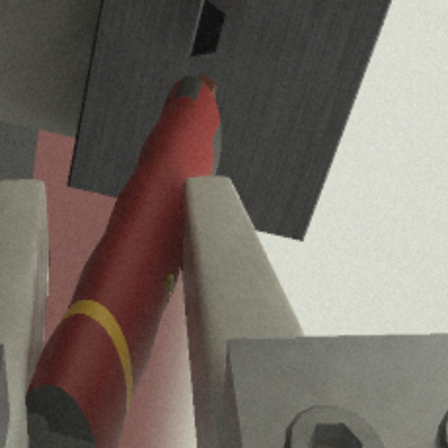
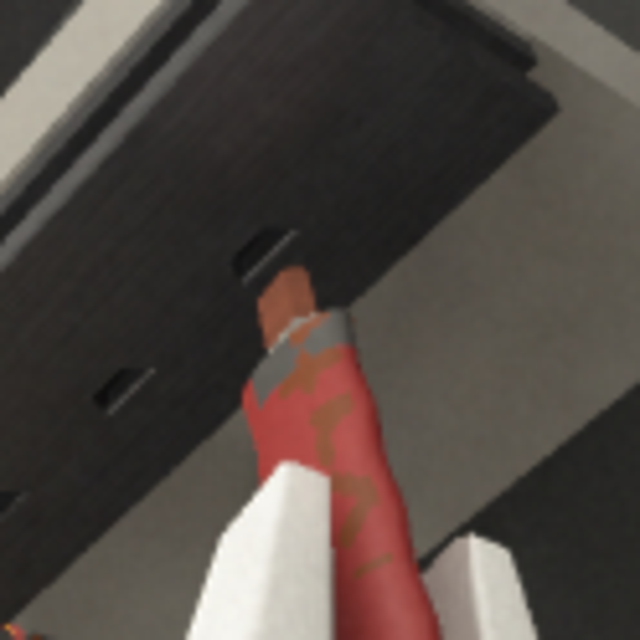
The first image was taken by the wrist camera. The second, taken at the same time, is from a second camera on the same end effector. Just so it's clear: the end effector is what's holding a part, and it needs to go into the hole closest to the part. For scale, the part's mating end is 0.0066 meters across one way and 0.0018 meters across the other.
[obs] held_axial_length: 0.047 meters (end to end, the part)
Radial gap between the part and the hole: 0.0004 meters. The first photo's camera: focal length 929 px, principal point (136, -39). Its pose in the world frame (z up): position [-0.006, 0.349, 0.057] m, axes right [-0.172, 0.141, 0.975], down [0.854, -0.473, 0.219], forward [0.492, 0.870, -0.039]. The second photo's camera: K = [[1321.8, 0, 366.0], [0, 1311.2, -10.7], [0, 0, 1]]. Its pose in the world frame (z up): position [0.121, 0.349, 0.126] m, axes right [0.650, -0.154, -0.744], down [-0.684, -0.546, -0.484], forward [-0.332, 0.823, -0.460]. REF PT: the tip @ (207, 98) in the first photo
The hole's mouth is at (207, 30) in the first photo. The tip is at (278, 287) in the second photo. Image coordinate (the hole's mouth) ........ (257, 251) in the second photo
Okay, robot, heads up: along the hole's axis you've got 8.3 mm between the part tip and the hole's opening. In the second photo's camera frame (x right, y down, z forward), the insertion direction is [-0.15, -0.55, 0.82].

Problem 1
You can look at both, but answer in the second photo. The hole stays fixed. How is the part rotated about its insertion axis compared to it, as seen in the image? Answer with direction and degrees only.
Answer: counterclockwise 10 degrees

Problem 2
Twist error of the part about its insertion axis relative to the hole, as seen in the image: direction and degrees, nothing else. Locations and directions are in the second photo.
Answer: counterclockwise 10°

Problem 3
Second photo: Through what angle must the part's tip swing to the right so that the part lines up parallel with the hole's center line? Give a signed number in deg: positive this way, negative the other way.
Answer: 5

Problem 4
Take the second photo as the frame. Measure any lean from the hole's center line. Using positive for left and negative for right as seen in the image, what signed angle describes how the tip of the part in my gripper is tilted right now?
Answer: 5°

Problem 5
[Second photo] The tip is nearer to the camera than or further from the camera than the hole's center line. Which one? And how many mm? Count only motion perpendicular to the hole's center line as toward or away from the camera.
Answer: 3 mm nearer

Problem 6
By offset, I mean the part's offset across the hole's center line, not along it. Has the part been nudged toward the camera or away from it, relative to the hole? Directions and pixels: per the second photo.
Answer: Toward it

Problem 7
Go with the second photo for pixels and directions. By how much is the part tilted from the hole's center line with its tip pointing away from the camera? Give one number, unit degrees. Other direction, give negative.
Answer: -8

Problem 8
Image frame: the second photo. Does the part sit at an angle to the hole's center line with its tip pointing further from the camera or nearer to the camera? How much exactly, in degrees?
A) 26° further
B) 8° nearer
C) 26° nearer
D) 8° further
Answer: B

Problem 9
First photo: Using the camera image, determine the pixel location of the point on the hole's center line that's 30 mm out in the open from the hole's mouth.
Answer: (183, 209)

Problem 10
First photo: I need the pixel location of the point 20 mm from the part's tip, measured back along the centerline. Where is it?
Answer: (160, 210)

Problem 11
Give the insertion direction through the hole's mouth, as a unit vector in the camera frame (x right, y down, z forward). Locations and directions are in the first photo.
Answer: [0.14, -0.47, 0.87]

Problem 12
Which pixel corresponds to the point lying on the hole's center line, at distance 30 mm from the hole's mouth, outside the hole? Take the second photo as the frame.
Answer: (290, 521)

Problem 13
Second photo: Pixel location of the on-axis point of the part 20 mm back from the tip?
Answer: (327, 489)

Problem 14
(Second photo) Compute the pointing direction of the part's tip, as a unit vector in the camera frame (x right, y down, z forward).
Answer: [-0.24, -0.64, 0.73]

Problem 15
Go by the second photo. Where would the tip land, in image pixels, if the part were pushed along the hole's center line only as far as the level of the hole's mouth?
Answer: (269, 224)

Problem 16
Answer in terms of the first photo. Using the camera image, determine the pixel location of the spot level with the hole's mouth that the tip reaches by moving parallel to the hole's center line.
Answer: (212, 56)
